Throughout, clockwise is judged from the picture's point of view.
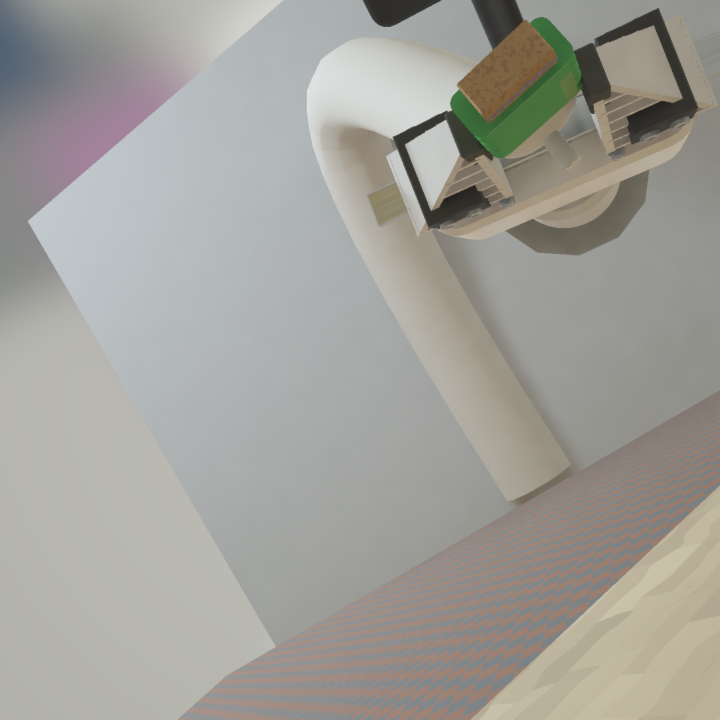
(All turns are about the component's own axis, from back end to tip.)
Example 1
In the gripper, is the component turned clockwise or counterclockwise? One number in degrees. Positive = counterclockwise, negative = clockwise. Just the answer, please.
+18
